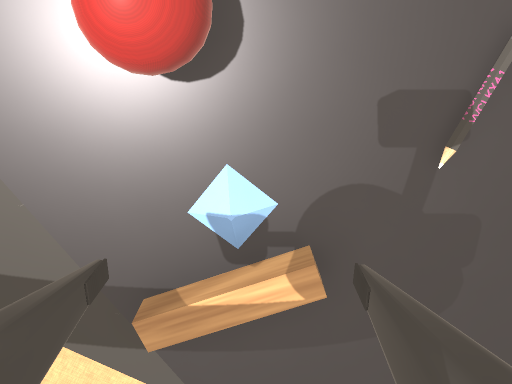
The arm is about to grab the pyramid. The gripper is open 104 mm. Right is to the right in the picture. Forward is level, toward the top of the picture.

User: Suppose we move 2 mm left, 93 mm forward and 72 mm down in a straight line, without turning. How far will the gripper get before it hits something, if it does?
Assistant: About 95 mm
